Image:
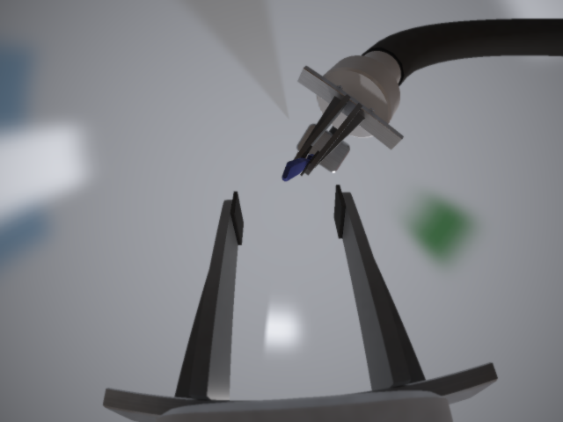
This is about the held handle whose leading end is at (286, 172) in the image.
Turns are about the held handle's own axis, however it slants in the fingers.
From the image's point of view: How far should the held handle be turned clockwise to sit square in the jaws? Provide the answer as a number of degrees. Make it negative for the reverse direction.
15
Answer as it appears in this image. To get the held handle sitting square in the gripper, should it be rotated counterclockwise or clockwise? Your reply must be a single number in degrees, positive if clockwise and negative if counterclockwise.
15
